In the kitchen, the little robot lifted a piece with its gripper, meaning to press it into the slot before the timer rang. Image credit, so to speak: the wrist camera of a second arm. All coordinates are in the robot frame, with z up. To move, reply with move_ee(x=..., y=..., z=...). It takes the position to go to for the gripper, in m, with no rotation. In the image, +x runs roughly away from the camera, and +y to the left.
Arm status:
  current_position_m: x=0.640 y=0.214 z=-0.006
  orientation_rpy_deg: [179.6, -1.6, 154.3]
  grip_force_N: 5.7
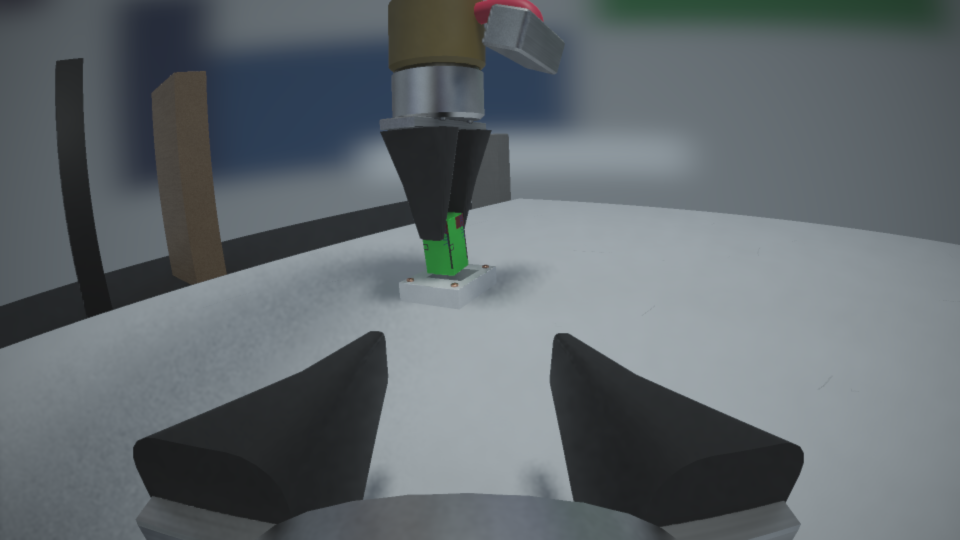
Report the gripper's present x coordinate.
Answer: 0.640 m
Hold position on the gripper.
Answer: move_ee(x=0.640, y=0.214, z=-0.006)
